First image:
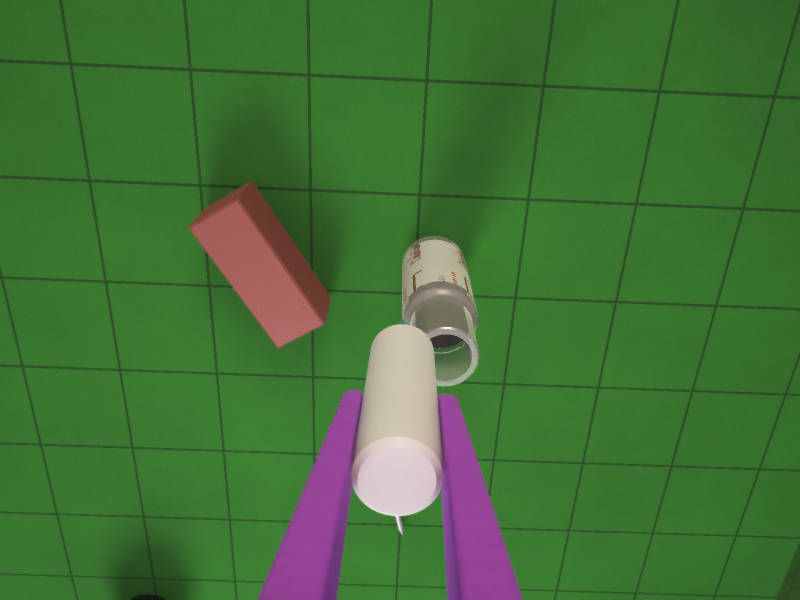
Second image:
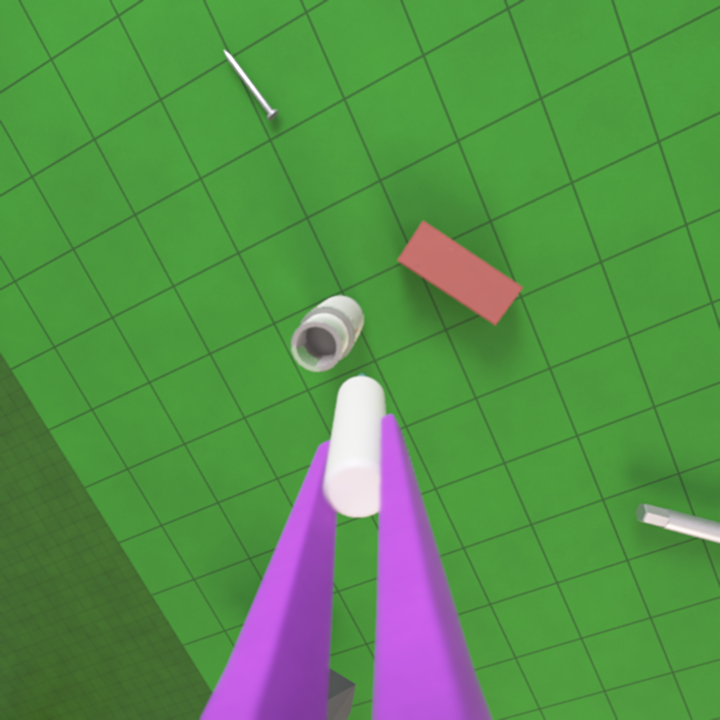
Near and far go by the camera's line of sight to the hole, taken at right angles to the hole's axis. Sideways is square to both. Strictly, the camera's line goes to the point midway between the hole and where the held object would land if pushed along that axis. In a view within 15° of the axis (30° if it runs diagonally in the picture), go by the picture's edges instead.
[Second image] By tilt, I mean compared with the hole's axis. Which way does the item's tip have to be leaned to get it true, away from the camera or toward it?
Away
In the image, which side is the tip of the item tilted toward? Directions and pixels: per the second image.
Left
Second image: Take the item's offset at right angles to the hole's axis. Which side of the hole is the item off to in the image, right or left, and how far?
Right, 17.3 mm
